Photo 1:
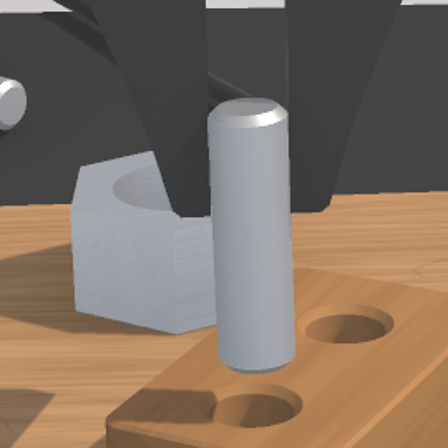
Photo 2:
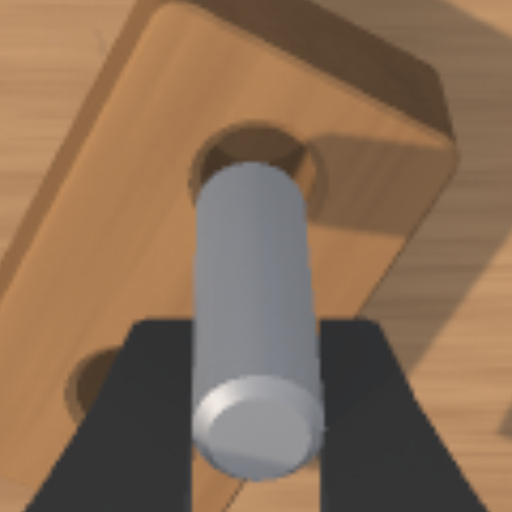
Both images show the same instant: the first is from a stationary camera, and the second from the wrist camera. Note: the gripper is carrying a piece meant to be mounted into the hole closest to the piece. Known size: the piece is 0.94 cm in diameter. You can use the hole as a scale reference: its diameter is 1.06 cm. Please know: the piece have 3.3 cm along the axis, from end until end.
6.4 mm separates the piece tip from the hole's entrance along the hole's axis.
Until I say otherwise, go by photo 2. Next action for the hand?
Tilt the piece's back end 3° toward the camera, pivoting on its tip. Shift the piece 1 mm right and 1 mm away from the camera. Then guide it straight in.
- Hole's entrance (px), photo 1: x=251, y=404
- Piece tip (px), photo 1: x=257, y=362
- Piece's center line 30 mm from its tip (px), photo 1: x=247, y=131
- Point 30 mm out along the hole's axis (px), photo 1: x=247, y=182
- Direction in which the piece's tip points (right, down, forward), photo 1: [0.11, 0.91, 0.41]
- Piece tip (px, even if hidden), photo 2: x=250, y=204
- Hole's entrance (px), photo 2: x=258, y=184
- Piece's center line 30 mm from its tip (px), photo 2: x=258, y=412
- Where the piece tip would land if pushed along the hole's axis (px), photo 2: x=250, y=172
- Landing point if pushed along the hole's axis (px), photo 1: x=257, y=408

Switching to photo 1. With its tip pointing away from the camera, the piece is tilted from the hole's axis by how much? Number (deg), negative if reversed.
-3

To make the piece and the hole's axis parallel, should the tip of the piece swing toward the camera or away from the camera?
Away

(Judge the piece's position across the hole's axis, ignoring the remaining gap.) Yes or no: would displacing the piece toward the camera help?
No
